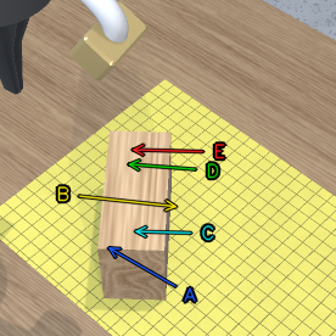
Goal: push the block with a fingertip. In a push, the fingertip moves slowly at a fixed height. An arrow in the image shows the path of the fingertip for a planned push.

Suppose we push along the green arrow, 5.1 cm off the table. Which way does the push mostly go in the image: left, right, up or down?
left

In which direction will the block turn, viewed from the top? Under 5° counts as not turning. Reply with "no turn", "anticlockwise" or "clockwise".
anticlockwise
